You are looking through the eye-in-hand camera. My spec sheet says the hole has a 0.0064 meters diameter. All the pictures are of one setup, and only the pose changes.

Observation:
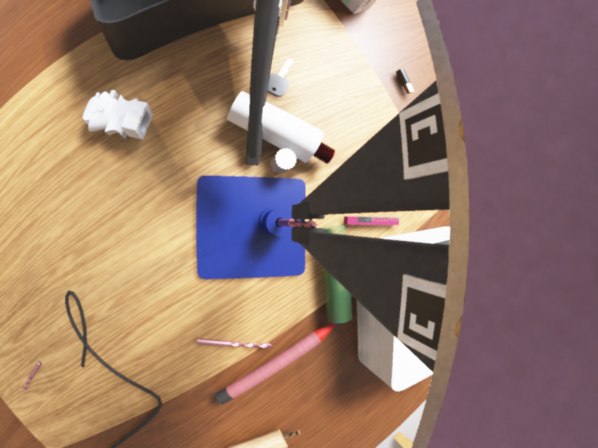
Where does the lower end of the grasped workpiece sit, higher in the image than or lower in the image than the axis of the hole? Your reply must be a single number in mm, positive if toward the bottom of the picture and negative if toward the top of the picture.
0.0
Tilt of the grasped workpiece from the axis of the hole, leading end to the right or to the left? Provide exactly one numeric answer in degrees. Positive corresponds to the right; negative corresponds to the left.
0
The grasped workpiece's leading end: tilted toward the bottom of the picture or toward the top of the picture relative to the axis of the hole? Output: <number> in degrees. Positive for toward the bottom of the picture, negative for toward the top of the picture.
0
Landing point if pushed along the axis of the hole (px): (279, 222)

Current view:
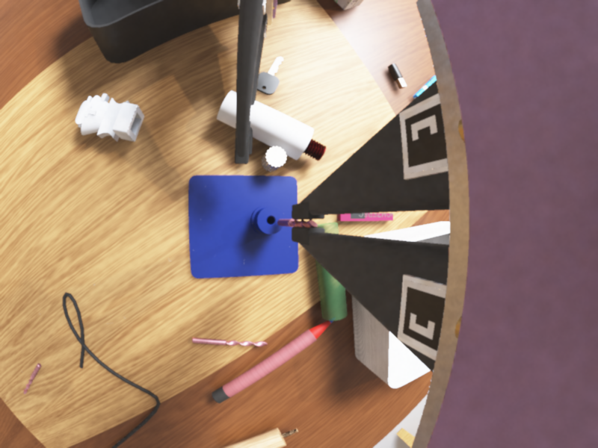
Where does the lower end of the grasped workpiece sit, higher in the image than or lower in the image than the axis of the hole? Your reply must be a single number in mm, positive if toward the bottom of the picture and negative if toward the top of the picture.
1.6
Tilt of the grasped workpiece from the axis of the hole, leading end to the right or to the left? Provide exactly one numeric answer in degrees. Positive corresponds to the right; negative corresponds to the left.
0
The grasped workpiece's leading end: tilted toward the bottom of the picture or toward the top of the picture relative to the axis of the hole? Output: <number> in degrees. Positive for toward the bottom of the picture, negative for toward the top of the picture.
0
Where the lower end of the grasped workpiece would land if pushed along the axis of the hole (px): (279, 222)

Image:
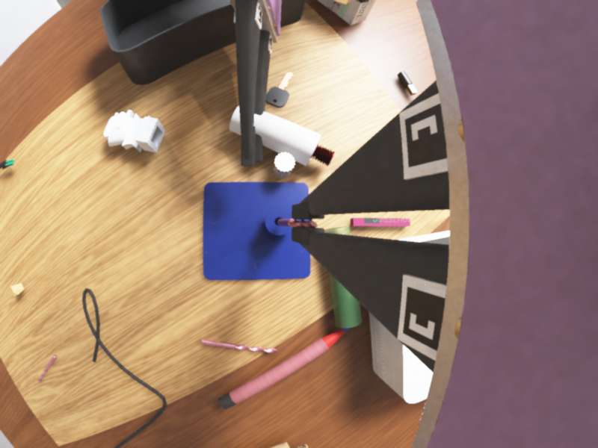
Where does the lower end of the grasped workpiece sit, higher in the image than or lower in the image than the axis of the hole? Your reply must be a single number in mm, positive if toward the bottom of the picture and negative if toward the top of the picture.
1.3
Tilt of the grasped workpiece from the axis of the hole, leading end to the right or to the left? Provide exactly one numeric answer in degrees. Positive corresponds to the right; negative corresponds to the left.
-9
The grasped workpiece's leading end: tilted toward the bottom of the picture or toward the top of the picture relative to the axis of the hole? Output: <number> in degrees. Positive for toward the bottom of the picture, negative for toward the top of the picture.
-6
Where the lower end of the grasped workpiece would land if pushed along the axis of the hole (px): (279, 223)

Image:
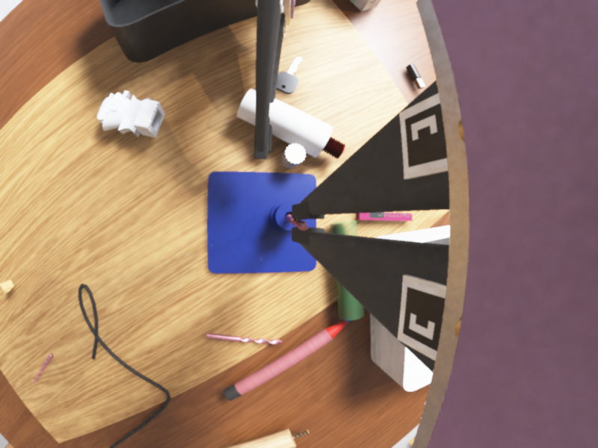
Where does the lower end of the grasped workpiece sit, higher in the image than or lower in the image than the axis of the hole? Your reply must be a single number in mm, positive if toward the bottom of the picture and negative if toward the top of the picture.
1.1
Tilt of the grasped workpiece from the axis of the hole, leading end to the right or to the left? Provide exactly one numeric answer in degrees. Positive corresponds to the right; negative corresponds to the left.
5
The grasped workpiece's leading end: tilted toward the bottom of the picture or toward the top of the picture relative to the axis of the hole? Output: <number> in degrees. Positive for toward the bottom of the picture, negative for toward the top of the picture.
-5
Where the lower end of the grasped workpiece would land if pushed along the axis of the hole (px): (288, 217)

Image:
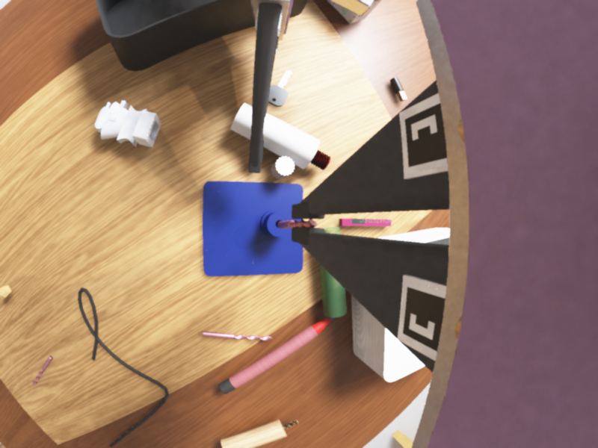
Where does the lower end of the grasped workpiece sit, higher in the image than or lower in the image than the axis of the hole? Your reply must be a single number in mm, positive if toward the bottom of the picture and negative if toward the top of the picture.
0.1
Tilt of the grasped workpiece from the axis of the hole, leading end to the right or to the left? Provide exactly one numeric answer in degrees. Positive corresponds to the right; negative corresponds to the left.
0
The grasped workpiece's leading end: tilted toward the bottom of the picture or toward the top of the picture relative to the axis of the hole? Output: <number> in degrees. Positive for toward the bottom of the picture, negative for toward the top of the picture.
2
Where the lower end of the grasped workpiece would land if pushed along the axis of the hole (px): (274, 224)
